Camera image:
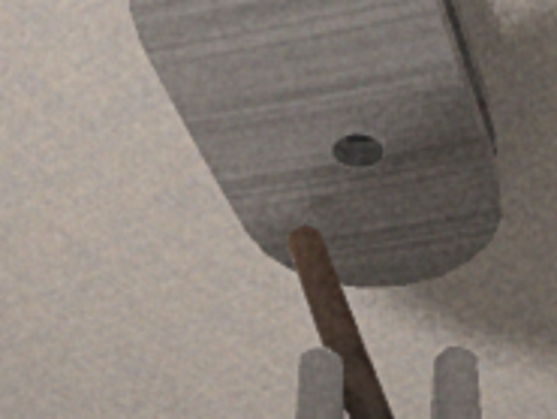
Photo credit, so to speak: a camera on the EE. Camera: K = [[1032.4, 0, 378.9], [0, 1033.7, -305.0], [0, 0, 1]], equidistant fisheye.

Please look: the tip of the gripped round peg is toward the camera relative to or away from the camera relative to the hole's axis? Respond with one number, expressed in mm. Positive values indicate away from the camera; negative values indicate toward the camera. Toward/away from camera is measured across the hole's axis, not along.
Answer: +10.3
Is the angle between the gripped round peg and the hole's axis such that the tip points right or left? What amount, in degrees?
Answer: left, 19 deg
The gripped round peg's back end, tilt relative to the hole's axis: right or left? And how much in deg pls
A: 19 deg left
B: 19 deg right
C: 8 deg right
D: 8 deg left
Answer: B
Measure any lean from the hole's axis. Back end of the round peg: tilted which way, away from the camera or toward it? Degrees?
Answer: Toward the camera, 2°
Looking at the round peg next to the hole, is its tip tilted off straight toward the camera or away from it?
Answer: Its tip is tilted off away from the camera.
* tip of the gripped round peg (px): (301, 230)
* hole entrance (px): (358, 152)
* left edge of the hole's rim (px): (333, 150)
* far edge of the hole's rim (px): (356, 169)
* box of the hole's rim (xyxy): [333, 135, 383, 169]
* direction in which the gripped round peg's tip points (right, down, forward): [-0.31, -0.33, 0.89]
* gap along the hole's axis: 5.1 mm
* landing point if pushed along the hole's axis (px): (304, 200)
